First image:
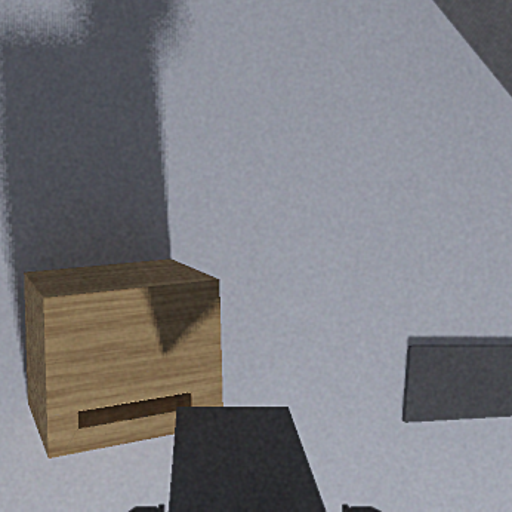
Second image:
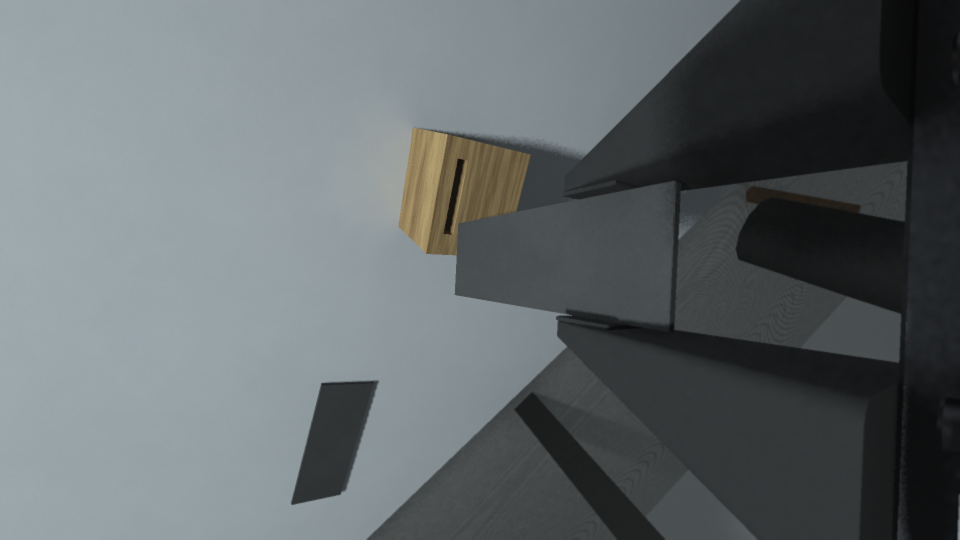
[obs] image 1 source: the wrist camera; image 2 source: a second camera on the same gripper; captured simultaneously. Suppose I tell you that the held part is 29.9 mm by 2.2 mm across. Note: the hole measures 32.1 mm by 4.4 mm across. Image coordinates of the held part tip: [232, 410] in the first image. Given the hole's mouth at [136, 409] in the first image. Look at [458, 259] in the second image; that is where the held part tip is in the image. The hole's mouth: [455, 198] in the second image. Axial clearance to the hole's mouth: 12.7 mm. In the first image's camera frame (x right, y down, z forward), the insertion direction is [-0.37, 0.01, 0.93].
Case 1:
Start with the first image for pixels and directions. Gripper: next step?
Tilt the held part's back end 21° to the right, pivoting on its tip. Shift the held part 22.9 mm to the left and 1.2 mm toward the bottom of the picture. Then push it straight in.
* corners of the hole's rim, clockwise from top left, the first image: [78, 411], [191, 392], [191, 407], [78, 428]
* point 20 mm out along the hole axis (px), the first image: [159, 438]
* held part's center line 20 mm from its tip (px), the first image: [236, 442]
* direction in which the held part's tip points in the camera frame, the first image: [0.00, 0.00, 1.00]
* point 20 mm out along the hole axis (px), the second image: [477, 209]
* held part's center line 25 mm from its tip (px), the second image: [491, 258]
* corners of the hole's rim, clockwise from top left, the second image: [458, 158], [467, 160], [452, 234], [443, 233]
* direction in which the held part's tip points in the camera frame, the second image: [-0.53, -0.02, 0.85]
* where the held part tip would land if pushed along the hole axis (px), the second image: [446, 249]
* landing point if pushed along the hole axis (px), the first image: [213, 394]
